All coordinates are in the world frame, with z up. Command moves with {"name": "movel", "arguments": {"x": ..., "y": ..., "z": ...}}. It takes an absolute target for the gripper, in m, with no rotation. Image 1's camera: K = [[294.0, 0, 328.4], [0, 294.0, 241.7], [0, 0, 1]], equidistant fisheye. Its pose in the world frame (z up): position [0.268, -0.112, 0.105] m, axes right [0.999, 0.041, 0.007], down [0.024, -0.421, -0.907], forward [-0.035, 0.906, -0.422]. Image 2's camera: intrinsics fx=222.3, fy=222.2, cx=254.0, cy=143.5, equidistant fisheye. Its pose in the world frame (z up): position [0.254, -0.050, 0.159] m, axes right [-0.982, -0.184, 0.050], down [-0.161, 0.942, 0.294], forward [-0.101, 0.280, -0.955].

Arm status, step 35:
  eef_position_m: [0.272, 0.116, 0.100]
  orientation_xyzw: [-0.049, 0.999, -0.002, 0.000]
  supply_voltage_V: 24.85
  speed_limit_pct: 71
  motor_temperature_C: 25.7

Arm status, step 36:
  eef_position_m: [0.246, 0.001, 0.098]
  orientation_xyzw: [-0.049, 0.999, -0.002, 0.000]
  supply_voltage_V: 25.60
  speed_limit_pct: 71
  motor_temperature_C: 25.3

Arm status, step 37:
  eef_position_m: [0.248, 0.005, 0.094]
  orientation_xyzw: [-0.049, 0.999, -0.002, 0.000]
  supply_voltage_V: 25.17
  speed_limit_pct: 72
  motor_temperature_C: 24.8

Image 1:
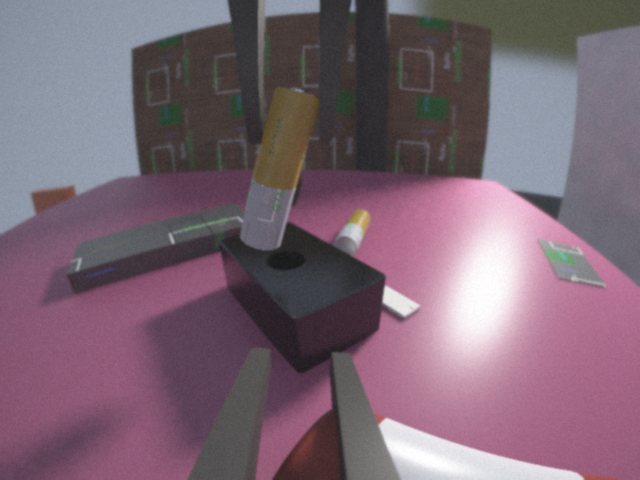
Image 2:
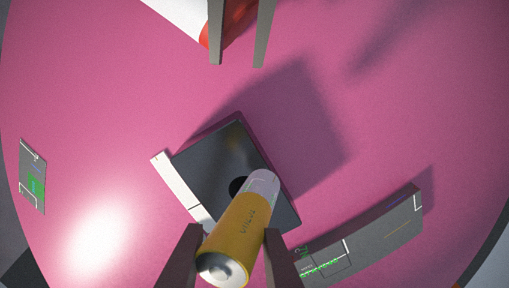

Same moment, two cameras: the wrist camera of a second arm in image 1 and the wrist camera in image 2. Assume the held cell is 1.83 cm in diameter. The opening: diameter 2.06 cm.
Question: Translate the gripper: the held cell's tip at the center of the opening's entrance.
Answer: {"name": "movel", "arguments": {"x": 0.256, "y": 0.020, "z": 0.076}}
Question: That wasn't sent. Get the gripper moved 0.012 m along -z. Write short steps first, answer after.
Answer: Now at [0.248, 0.005, 0.094]
Move by [0.000, 0.000, -0.012]
x: 0.248 + 0.000 = 0.248
y: 0.005 + 0.000 = 0.005
z: 0.094 - 0.012 = 0.082
Answer: {"name": "movel", "arguments": {"x": 0.248, "y": 0.005, "z": 0.082}}
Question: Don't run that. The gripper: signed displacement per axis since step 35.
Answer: [-0.024, -0.111, -0.006]
